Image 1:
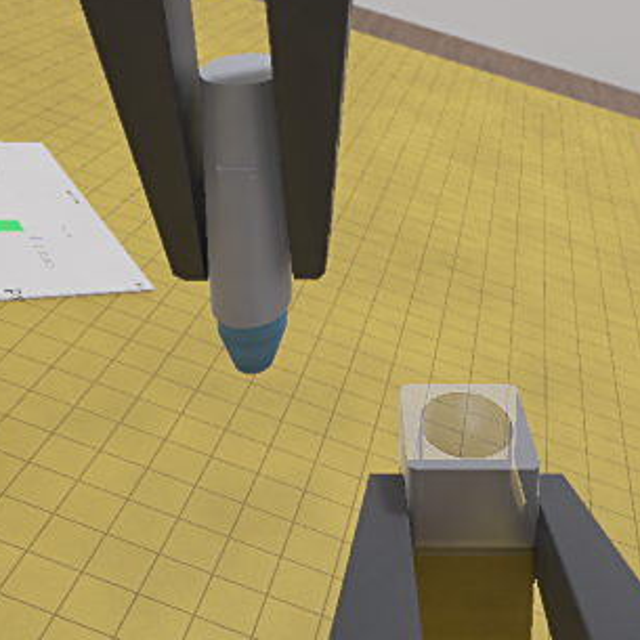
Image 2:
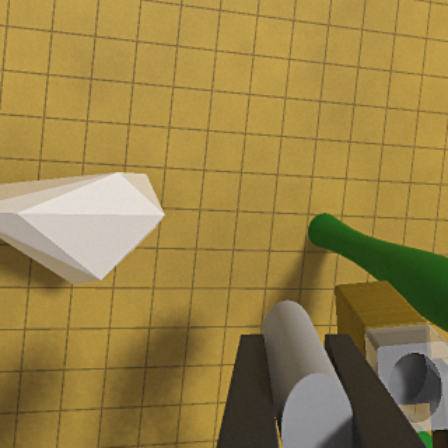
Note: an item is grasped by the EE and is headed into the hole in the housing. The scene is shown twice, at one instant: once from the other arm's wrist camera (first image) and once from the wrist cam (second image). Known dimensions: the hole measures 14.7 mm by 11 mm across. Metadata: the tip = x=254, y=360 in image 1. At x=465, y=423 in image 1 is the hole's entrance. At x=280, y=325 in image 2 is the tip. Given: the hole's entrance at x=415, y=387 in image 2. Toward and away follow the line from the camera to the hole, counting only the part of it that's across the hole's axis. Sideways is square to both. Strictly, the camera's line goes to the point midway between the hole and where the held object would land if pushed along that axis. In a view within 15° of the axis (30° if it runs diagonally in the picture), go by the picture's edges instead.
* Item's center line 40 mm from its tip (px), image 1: x=244, y=70
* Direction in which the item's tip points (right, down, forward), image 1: [0.01, 0.96, 0.29]
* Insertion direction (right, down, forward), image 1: [0.02, 0.96, 0.27]
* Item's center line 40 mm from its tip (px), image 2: x=317, y=428
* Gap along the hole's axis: 0 mm
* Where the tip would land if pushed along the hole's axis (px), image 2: x=280, y=325
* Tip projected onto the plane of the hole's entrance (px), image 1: x=254, y=361
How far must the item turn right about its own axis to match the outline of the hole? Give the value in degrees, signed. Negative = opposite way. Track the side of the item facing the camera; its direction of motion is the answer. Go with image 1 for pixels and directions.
4
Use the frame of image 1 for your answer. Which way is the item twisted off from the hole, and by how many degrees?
Clockwise, 4°
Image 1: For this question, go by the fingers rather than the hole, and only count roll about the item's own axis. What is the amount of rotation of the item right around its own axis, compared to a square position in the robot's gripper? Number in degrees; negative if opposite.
0
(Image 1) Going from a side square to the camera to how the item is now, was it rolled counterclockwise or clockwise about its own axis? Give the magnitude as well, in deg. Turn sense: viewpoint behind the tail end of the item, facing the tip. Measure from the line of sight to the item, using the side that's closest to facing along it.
Clockwise, 10°
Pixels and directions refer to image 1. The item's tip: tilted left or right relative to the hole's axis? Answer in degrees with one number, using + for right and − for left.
0
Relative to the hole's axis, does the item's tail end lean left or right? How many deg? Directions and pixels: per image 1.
0°
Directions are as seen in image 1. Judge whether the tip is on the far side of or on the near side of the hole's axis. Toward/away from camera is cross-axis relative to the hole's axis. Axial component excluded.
Far side
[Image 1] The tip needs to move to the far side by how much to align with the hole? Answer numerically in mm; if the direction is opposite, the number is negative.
-15
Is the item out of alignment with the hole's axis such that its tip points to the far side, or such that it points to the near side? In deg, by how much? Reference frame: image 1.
Far side, 1°
